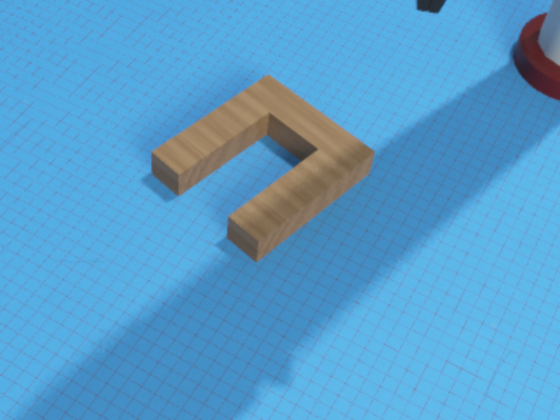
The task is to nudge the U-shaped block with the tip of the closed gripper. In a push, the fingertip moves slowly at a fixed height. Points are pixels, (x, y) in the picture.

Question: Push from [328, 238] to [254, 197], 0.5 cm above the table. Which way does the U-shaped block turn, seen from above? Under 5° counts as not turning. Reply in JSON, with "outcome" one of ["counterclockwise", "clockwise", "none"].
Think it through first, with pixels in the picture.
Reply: In the picture, it goes mostly left.
The center of mass is at [270, 157]. Projected to the push's height, it's at [269, 163].
The push's line passes below the center of mass.
Pushing left, below the center of mass, turns it clockwise.
Answer: {"outcome": "clockwise"}
